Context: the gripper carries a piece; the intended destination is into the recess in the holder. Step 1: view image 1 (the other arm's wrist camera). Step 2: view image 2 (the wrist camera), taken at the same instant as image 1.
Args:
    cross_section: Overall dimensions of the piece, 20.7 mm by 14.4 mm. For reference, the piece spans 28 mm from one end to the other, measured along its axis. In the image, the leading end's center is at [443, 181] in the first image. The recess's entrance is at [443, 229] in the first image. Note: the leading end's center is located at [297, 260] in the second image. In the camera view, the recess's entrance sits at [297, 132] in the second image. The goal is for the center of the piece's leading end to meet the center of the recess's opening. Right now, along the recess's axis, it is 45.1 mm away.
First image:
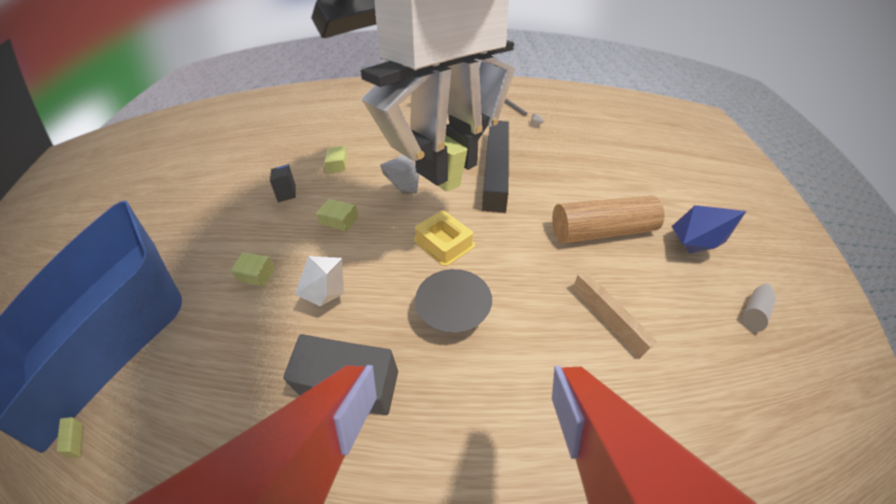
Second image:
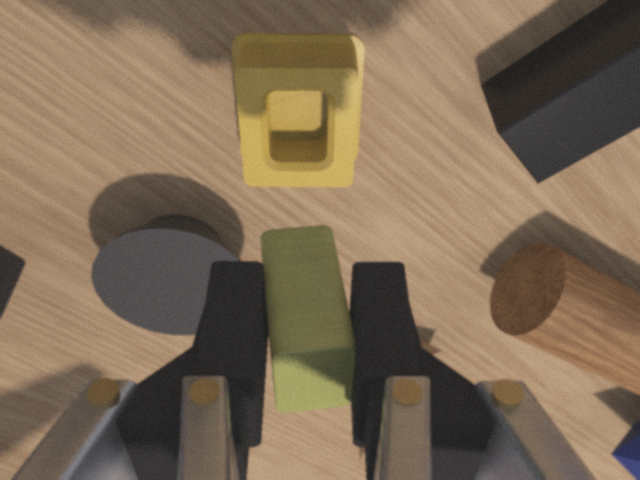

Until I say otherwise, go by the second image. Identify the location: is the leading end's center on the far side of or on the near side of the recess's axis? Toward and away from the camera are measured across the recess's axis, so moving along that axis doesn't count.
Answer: far side
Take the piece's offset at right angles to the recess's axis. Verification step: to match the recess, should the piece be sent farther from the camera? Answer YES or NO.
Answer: NO
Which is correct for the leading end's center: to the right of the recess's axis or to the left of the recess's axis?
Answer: right
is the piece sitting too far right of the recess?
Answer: yes
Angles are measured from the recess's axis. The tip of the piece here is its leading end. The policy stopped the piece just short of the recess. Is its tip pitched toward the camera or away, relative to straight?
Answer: Its tip is pitched toward the camera.
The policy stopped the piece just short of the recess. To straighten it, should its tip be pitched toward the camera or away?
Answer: Its tip should be pitched away from the camera.
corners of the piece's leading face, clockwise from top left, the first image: [425, 177], [441, 171], [462, 185], [445, 192]
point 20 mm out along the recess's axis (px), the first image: [443, 209]
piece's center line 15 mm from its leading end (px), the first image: [446, 162]
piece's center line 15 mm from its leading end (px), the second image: [305, 320]
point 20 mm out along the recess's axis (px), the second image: [296, 181]
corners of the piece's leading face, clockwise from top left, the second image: [259, 229], [333, 222], [330, 288], [264, 295]
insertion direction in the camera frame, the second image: [0.00, -0.70, 0.72]
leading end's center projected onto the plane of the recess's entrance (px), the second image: [301, 134]
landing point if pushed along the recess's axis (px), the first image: [445, 229]
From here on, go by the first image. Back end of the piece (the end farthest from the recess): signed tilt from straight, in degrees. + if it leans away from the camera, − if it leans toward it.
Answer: 2°
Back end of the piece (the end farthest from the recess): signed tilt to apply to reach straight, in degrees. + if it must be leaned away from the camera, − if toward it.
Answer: -2°
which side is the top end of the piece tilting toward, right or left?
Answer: right
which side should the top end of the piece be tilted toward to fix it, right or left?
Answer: left
